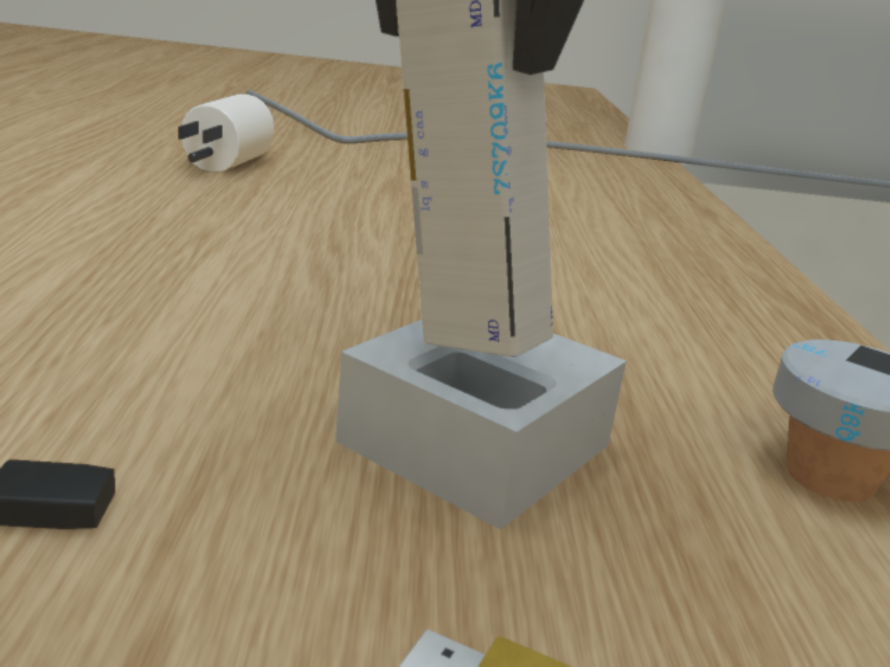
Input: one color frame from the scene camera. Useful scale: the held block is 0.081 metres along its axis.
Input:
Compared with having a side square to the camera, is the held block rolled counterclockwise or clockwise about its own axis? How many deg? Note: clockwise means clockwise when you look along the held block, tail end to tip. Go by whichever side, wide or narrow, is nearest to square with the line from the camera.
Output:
Clockwise, 35°

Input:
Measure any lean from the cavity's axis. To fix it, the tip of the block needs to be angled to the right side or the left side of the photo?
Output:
It needs to be angled to the left side.

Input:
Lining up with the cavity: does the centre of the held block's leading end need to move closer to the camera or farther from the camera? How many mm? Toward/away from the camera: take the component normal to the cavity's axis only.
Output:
Closer, 0.3 mm

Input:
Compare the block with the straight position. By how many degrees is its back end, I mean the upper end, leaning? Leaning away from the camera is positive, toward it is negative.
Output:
+7°

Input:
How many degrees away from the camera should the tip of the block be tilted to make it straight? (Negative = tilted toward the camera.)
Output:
7°
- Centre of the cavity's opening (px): (482, 372)
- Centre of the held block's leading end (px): (488, 340)
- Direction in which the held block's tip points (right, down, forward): [0.07, 0.96, 0.28]
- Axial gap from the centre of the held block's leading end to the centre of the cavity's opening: 8.5 mm
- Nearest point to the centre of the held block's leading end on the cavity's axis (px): (486, 340)
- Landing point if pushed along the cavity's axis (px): (483, 372)
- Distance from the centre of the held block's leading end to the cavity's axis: 0.5 mm
